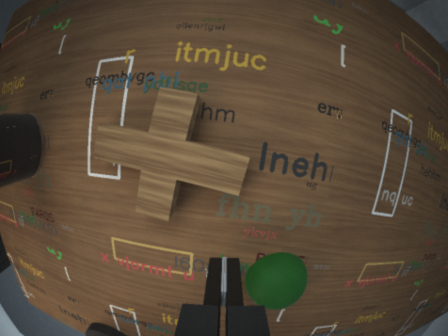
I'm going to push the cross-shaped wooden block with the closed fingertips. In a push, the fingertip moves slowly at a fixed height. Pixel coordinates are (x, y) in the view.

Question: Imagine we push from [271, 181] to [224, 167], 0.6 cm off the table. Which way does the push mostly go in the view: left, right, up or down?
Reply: left

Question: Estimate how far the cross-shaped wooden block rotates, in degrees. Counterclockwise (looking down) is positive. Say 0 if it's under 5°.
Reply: 0
